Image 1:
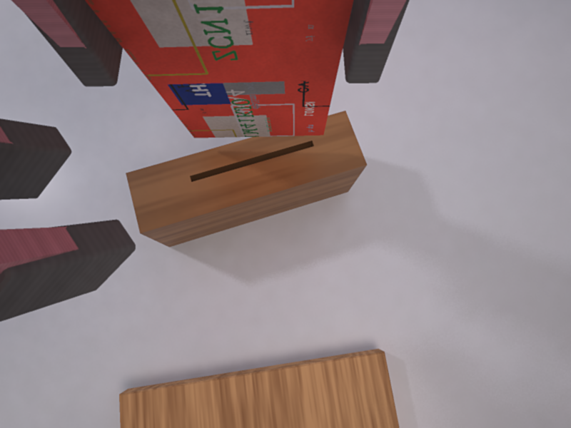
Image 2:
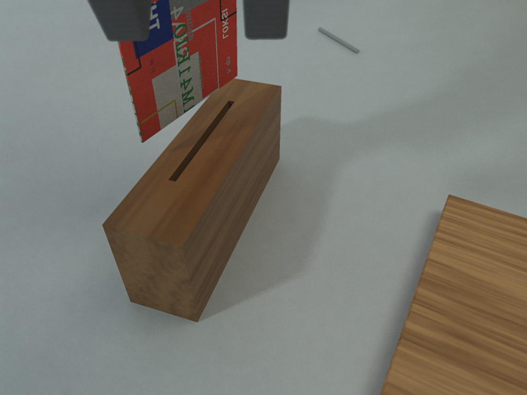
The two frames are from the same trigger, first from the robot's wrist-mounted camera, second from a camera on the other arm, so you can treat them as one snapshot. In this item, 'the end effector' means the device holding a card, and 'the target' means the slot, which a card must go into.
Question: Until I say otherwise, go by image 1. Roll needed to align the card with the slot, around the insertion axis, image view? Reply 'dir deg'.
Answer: ccw 17

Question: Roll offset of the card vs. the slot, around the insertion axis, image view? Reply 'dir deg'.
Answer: cw 17

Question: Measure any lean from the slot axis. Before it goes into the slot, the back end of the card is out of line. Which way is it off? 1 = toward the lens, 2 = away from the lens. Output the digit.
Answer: 1

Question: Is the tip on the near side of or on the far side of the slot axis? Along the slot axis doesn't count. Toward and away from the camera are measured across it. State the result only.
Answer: far side

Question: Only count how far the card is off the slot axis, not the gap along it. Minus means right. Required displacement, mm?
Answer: 3.8 mm

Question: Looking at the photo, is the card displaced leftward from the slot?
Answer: No

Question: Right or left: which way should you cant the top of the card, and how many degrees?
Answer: Right, 4 degrees

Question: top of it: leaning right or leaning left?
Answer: left
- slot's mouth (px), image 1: (252, 160)
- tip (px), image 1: (258, 135)
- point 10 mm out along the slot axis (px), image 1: (251, 151)
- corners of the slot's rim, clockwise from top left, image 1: (189, 176), (312, 140), (314, 146), (191, 182)
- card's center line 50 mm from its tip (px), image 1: (240, 71)
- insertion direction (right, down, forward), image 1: [-0.03, 0.23, 0.97]
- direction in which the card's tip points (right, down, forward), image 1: [0.03, 0.15, 0.99]
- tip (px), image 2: (193, 106)
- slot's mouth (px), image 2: (205, 136)
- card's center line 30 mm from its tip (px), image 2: (185, 33)
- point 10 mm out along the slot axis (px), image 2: (202, 114)
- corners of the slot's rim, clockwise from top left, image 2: (228, 100), (234, 101), (175, 181), (168, 179)
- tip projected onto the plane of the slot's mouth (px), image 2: (196, 126)
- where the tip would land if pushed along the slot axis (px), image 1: (259, 145)
